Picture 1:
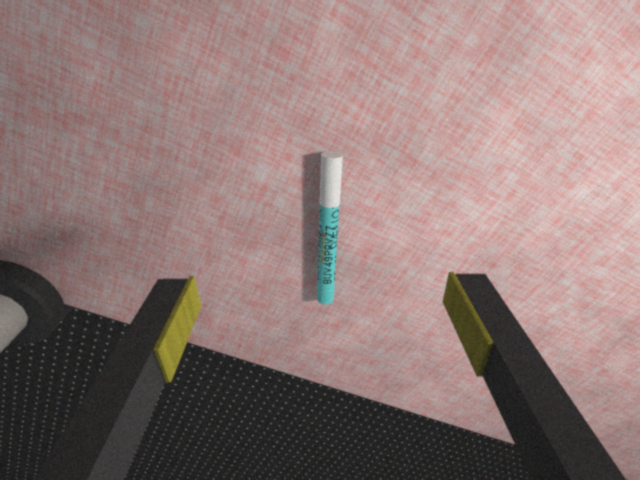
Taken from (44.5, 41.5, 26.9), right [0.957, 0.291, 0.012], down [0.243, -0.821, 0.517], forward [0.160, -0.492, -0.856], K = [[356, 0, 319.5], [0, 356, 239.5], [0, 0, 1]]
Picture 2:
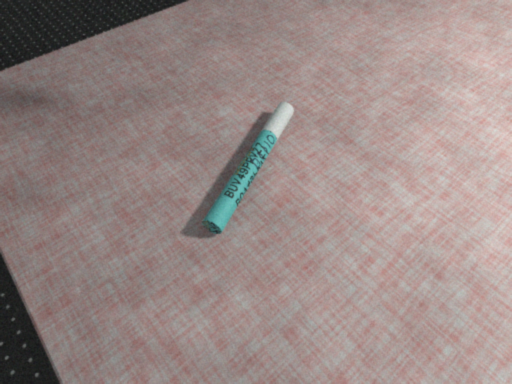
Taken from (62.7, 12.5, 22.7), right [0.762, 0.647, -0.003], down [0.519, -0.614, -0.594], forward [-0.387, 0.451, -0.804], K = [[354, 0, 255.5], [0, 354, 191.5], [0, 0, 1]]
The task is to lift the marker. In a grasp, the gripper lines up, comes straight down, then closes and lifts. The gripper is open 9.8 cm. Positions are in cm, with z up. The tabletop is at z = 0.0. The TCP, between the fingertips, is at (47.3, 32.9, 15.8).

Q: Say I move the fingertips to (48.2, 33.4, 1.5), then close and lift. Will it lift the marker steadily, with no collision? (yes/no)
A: no

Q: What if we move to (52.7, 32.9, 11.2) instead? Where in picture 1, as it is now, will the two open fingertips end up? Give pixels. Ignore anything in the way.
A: (325, 257) and (508, 254)

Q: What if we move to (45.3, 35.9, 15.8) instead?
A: (149, 215) and (431, 210)
